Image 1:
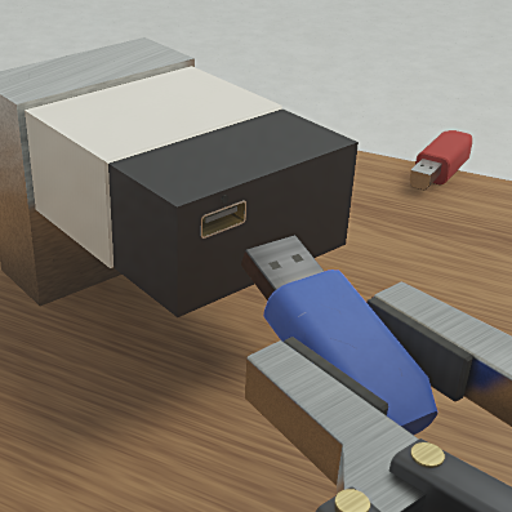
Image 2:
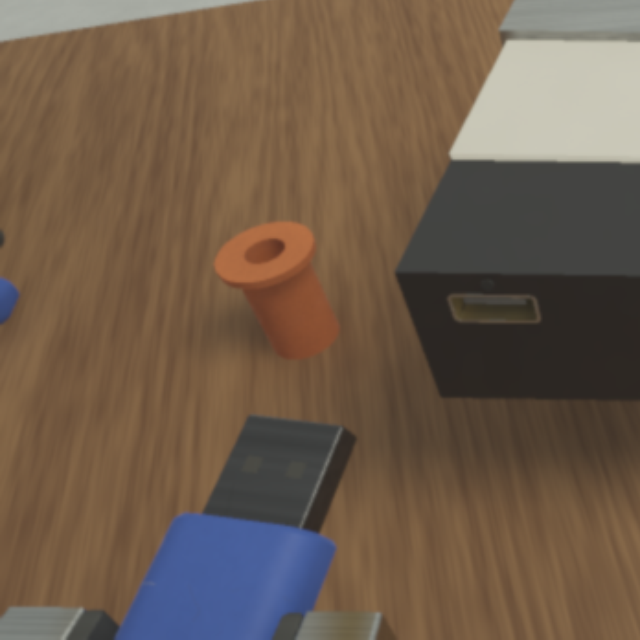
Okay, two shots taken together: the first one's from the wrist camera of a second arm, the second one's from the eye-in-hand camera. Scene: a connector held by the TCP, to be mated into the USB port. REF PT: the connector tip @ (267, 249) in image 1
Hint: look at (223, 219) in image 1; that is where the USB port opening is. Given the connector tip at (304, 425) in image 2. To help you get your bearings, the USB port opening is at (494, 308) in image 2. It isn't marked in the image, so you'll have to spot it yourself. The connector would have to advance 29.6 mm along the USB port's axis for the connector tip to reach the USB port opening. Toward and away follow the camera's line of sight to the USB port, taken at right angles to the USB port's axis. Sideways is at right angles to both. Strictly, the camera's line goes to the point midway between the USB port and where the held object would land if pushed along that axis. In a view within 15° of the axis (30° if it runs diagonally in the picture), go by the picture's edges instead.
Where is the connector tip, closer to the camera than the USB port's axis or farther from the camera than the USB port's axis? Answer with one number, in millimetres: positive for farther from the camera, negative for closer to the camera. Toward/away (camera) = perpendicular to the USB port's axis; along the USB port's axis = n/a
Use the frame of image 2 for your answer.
-3
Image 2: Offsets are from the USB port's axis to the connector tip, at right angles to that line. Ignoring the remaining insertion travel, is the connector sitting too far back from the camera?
No.
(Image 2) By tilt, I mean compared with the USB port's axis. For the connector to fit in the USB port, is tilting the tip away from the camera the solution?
Yes
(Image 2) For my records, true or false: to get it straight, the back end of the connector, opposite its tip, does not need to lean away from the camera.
True
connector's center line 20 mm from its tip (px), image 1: (325, 323)
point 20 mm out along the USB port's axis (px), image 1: (281, 254)
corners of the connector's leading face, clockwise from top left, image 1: (244, 249), (295, 234), (289, 249), (239, 264)
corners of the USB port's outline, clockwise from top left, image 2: (449, 296), (532, 297), (538, 320), (457, 319)
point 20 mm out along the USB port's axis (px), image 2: (456, 415)
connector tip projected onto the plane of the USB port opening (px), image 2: (391, 257)
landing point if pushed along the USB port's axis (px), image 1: (178, 194)
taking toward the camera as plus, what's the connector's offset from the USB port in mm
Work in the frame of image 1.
+17 mm
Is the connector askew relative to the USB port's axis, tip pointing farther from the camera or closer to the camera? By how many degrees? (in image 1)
7° closer
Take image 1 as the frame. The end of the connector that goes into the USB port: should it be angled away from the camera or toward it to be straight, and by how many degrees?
Away from the camera, 7°
